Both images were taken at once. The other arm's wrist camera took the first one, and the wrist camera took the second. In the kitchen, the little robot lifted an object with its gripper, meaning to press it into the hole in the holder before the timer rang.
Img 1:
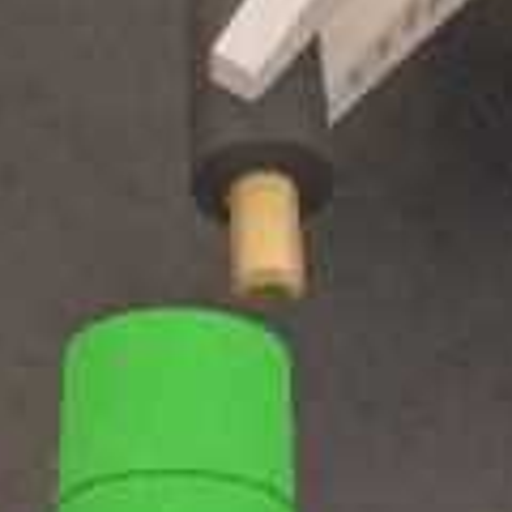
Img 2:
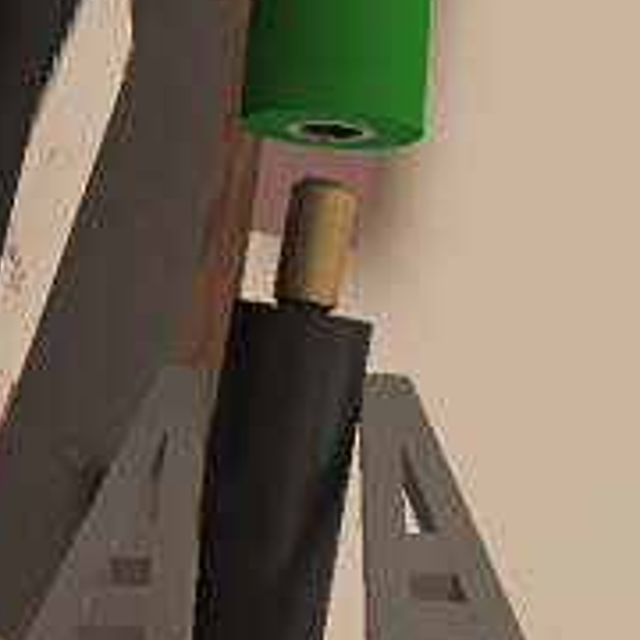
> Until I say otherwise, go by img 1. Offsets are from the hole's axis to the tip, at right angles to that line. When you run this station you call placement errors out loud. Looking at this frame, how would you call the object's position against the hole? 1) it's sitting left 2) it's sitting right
2
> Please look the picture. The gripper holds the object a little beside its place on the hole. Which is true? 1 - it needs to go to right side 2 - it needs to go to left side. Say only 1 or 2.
2
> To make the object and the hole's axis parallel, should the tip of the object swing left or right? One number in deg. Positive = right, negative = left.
-1
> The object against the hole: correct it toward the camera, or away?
toward the camera
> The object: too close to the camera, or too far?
Too far
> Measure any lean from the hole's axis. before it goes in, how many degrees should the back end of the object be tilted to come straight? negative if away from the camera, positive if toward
+5°
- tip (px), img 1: (269, 296)
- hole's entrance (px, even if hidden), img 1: (176, 362)
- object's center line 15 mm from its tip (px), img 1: (259, 149)
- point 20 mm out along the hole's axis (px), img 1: (178, 145)
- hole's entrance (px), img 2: (330, 130)
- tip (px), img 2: (324, 181)
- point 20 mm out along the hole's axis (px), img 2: (315, 352)
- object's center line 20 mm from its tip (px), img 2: (284, 421)
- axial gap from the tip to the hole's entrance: 5.9 mm
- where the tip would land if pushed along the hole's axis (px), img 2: (329, 113)
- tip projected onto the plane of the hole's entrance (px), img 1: (271, 365)
